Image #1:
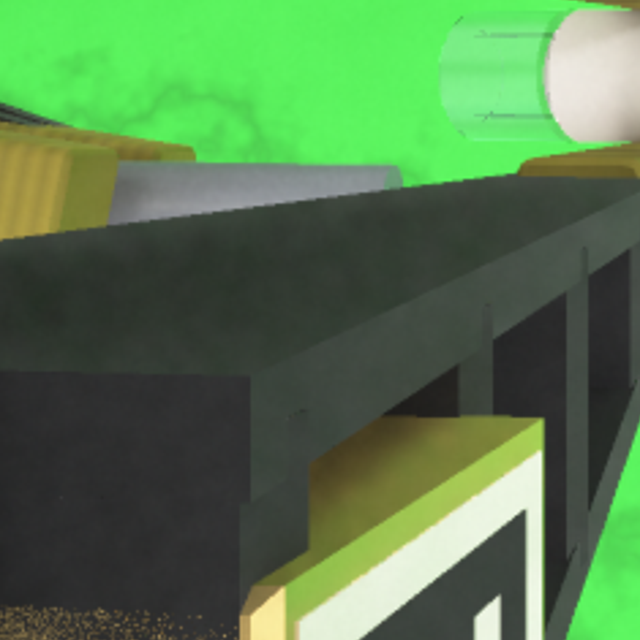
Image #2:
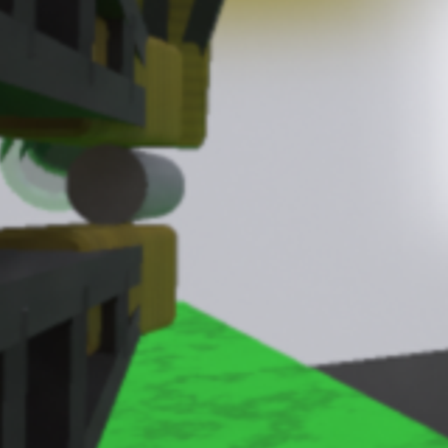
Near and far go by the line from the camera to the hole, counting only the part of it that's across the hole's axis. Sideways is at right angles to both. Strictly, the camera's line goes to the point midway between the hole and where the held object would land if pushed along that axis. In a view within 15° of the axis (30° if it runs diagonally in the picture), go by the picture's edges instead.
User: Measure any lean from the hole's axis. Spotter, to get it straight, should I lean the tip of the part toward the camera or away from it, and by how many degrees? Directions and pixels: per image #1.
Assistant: Toward the camera, 20.5°
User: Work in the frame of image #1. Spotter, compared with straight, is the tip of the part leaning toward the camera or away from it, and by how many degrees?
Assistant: Away from the camera, 20.5°
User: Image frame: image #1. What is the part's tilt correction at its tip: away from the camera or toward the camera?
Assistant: The tip needs 20.5° toward the camera.
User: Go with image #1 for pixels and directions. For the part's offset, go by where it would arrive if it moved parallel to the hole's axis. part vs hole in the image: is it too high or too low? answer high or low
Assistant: low
